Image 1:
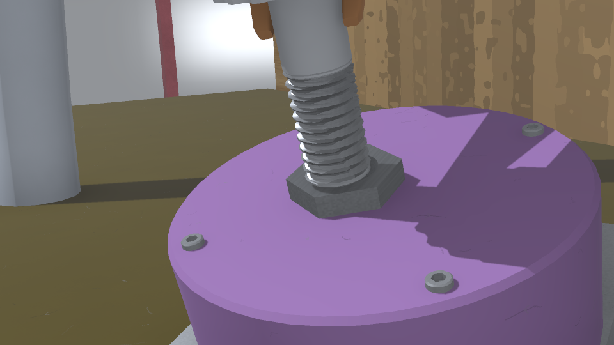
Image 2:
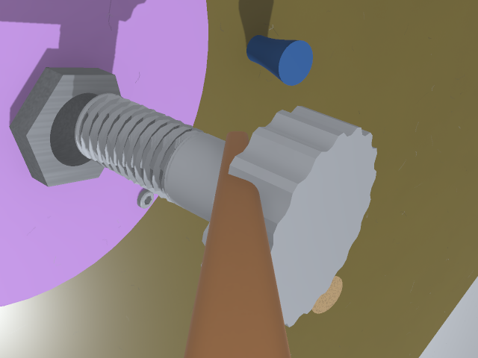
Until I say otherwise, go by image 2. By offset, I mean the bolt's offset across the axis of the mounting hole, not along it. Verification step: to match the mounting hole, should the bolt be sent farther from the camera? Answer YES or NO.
NO

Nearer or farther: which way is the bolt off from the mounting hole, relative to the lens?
Farther

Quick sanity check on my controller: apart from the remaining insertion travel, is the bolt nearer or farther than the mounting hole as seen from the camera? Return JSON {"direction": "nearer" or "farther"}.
{"direction": "farther"}

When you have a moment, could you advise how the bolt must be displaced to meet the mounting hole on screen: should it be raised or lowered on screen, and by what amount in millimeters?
Lowered, 3 mm

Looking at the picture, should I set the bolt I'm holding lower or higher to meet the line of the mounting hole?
lower

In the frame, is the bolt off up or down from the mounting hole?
up
